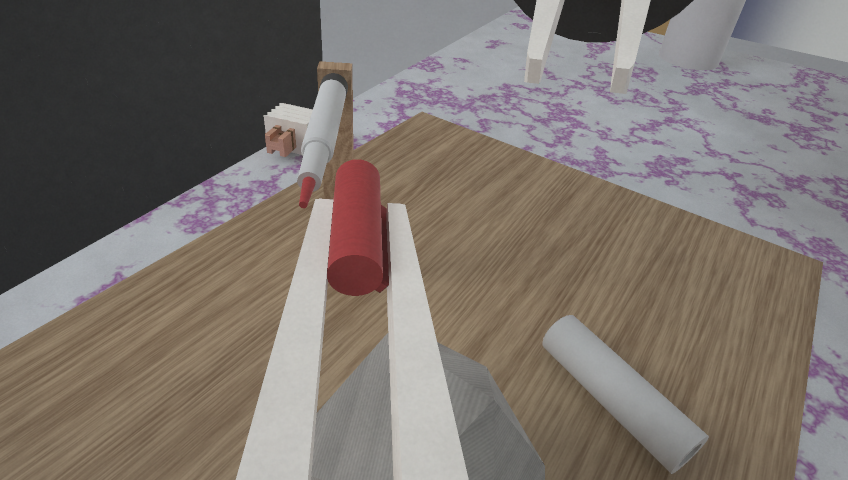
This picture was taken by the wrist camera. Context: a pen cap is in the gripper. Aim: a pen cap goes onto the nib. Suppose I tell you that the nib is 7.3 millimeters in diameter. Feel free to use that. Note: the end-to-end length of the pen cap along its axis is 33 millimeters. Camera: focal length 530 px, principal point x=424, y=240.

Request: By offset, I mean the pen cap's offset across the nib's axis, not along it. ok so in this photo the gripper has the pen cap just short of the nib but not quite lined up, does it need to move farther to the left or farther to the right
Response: farther to the left
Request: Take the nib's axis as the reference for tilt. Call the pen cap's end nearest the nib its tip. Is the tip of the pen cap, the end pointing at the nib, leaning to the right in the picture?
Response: No
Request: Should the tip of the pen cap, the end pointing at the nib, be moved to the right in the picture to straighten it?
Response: Yes
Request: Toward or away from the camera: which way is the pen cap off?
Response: Toward the camera
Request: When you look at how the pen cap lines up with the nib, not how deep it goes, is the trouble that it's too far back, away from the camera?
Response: No
